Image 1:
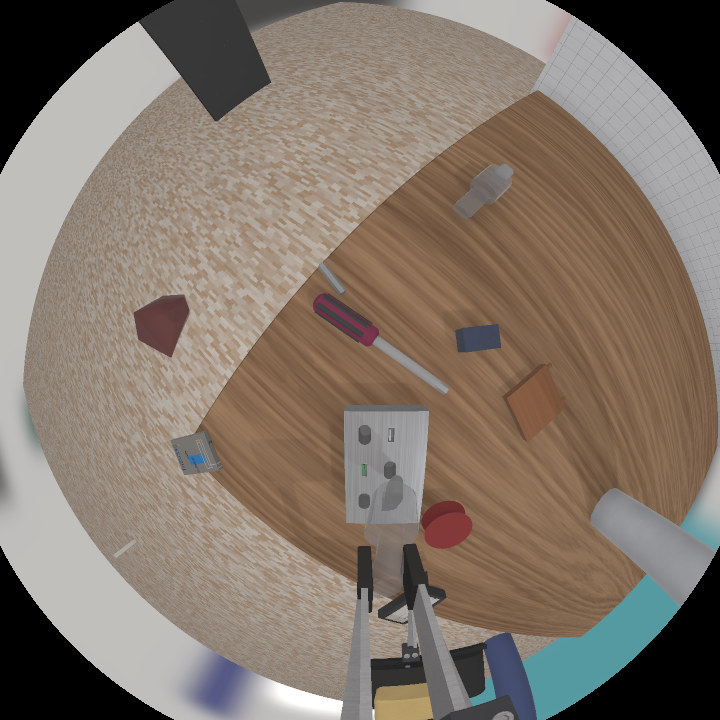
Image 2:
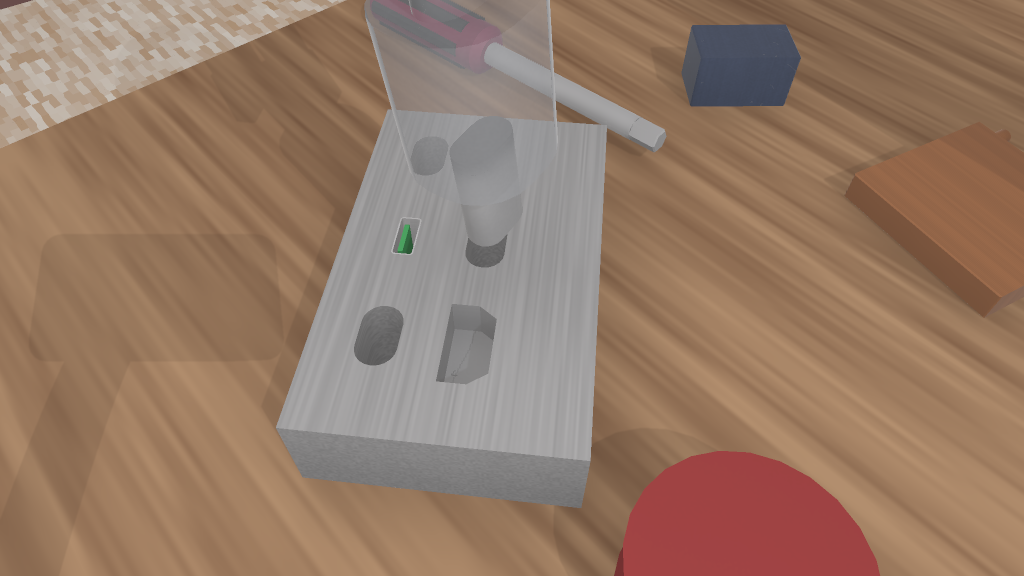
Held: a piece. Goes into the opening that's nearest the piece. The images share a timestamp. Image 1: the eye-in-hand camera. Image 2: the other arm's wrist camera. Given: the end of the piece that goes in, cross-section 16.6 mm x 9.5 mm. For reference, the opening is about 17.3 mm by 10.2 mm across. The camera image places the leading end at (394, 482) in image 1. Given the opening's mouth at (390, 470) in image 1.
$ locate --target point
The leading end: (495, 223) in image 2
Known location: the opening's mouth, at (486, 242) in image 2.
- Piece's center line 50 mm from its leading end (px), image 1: (392, 521)
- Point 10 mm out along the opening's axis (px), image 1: (390, 475)
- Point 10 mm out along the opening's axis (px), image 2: (485, 216)
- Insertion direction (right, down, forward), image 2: [0.00, 0.62, 0.78]
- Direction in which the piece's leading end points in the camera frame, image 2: [0.10, 0.60, 0.80]
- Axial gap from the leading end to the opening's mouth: 13.0 mm
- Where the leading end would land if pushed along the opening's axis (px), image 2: (496, 258)
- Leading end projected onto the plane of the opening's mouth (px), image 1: (393, 475)
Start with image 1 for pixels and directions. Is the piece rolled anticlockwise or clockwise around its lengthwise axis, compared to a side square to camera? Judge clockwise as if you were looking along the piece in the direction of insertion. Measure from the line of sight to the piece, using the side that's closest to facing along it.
Clockwise
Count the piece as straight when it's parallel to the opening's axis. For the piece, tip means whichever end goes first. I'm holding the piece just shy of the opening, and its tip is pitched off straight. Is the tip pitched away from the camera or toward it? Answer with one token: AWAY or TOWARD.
TOWARD
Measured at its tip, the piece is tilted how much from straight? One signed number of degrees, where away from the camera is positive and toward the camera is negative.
-2°
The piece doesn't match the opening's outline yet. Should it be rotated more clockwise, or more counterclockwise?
It should be rotated more counterclockwise.
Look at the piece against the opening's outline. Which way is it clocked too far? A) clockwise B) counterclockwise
A
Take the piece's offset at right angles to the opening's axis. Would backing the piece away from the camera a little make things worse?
Yes
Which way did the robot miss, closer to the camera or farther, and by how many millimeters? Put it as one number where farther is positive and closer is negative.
+5.5 mm
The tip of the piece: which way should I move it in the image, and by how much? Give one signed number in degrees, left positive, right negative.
6°
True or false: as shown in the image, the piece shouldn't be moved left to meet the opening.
False
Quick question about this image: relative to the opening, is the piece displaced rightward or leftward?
It's displaced rightward.
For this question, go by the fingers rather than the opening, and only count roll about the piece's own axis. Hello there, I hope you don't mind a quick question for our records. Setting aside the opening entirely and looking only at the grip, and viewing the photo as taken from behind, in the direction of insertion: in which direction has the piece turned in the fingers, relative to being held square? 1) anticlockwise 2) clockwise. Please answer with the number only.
2
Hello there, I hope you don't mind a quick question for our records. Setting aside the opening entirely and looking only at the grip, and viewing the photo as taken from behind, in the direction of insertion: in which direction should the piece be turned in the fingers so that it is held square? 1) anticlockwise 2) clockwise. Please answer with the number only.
1
